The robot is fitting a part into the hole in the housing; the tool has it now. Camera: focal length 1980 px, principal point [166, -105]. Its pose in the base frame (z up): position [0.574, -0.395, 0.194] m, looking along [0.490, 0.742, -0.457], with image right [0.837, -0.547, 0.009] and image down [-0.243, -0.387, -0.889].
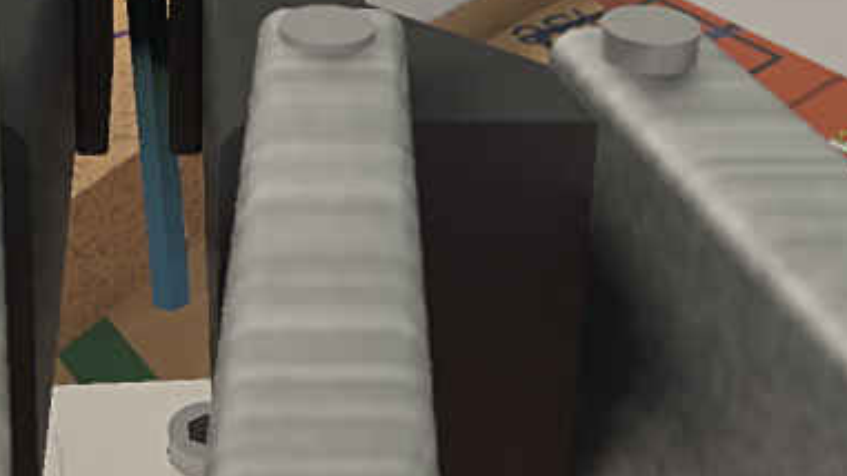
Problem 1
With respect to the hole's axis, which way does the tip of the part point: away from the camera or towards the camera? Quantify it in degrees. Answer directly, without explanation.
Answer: Towards, 2°

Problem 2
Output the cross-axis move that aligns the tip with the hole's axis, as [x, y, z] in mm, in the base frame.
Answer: [2.1, -2.6, 0.0]

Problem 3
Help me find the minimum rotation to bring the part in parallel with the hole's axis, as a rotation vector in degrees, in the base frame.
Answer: [4, 3, 0]

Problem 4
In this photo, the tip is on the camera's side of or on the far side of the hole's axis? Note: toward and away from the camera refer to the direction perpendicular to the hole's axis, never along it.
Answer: Far side

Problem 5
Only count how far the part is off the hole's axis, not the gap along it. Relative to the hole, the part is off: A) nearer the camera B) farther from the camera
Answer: B

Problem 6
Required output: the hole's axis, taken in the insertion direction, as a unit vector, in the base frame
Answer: [0.00, 0.00, -1.00]

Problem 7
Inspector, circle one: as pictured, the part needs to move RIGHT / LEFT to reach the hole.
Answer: Right

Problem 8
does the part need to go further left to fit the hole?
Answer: no

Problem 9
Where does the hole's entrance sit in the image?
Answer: [209, 430]

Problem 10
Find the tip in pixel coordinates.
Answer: [172, 300]

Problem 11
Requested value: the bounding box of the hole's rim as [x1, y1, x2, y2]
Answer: [187, 414, 231, 446]

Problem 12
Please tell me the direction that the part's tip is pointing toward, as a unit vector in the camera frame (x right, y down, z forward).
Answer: [0.07, 0.90, 0.42]

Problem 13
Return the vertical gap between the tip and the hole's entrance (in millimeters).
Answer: 12.4 mm

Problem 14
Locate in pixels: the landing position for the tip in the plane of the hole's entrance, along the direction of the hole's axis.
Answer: [170, 420]

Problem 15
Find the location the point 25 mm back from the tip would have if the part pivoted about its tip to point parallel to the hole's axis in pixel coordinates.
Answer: [175, 31]

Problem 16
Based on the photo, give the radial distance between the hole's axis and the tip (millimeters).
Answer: 3.4 mm
